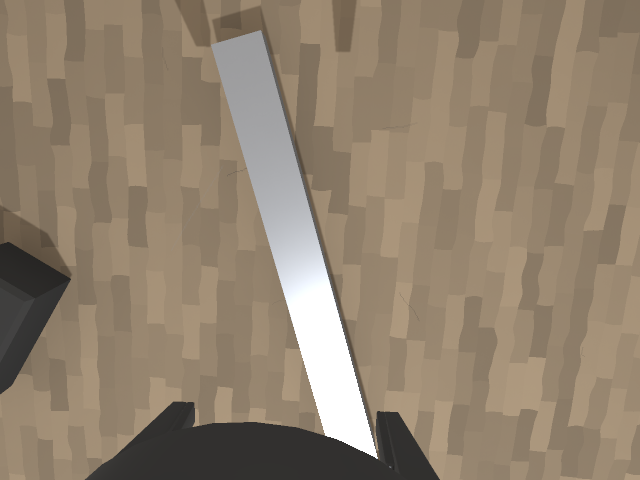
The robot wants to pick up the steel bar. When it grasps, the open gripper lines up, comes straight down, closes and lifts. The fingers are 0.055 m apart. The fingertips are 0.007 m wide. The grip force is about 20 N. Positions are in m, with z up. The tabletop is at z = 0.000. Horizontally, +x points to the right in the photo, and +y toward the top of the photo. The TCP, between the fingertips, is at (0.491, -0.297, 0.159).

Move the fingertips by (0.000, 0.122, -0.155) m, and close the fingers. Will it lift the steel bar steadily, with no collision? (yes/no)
no

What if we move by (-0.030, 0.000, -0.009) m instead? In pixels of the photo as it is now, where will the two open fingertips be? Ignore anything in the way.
(109, 395) and (279, 403)

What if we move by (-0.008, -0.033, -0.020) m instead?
(194, 464) and (347, 471)
